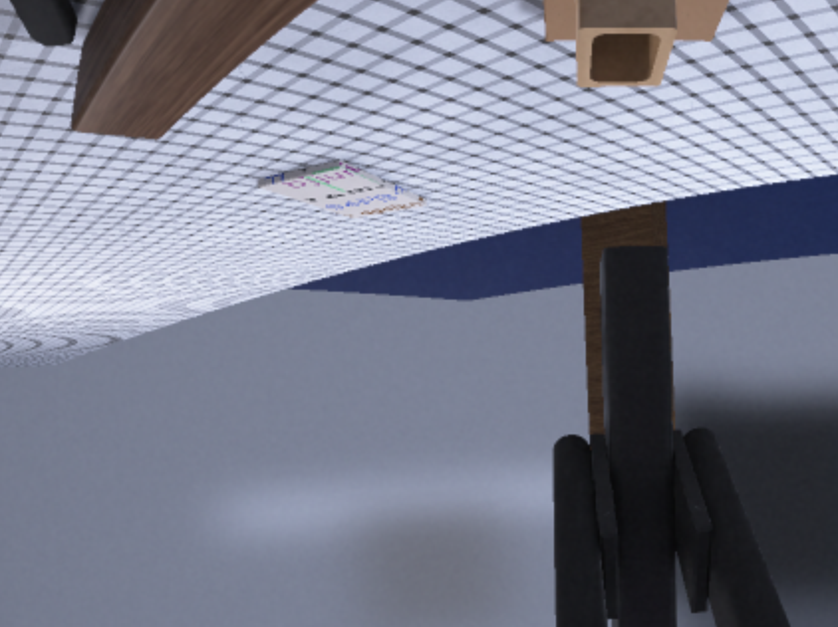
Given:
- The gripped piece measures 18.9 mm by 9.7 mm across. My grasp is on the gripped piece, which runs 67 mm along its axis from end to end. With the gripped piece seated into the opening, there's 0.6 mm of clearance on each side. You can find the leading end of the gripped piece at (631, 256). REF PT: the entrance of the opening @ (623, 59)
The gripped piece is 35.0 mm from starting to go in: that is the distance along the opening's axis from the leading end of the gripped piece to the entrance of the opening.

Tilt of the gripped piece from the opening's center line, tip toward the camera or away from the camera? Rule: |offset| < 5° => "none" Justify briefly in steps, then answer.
If it were straight, the gripped piece would be seen about 80° from end-on
It's seen about 80° from end-on
Its back end leans 80 - 80 = 0°
Answer: none

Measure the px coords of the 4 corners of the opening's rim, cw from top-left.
(592, 33), (662, 33), (649, 81), (589, 82)

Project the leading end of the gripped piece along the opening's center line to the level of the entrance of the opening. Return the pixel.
(623, 58)
